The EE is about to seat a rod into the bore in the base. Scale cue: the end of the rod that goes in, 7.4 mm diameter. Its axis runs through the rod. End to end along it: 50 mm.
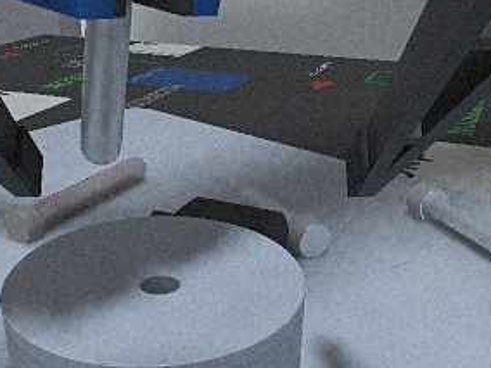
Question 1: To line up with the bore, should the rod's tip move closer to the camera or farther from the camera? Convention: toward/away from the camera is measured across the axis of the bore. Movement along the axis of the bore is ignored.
farther

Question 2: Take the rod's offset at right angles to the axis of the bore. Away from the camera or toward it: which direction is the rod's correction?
Away from the camera.

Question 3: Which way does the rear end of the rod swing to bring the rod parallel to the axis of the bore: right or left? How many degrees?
left, 8°

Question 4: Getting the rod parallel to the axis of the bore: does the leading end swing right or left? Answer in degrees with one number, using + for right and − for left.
8

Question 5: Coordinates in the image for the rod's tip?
(99, 163)

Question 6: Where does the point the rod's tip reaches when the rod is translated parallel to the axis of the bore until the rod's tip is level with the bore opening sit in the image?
(111, 306)

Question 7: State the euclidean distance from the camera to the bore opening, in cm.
14.5 cm

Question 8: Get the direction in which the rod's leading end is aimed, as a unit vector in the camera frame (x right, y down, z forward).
[-0.13, 0.88, 0.45]

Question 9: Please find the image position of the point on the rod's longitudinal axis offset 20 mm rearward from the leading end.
(106, 51)

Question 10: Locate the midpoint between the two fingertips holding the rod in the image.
(109, 4)

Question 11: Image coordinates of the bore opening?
(160, 283)

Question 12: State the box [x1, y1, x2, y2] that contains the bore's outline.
[140, 274, 180, 293]
